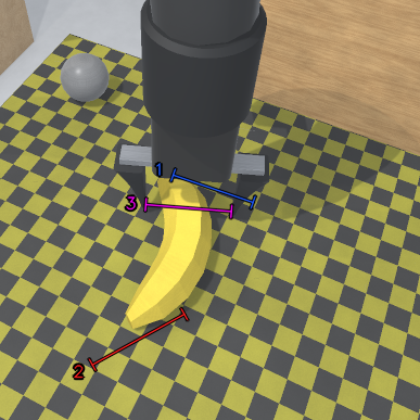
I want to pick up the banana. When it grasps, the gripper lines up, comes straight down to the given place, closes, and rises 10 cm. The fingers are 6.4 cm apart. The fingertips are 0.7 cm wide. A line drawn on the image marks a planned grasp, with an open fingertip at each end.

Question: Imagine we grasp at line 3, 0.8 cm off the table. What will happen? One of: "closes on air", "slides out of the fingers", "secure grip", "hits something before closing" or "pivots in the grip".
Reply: secure grip
